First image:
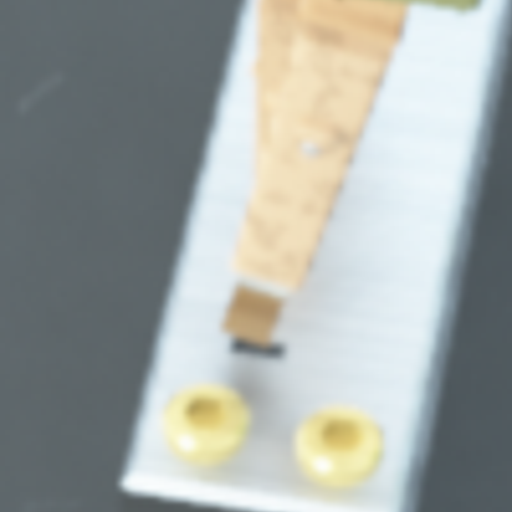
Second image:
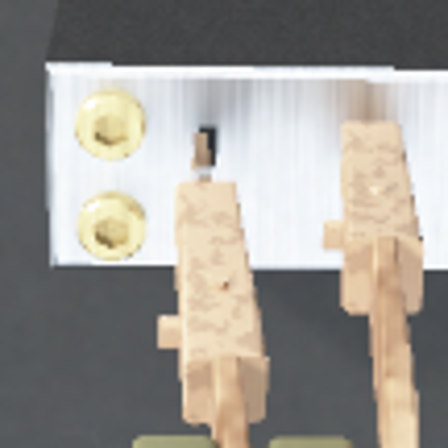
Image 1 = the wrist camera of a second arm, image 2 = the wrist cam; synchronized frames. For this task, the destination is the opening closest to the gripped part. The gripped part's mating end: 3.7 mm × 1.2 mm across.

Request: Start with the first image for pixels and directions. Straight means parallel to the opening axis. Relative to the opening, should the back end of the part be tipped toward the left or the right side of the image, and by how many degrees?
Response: Toward the left side, 11 degrees
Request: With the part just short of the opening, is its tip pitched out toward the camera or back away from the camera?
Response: Out toward the camera
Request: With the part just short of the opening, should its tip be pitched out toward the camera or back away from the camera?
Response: Back away from the camera
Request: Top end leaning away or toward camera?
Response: away
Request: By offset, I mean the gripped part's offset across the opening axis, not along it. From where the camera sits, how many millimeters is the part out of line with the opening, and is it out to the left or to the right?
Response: 1.0 mm, to the left
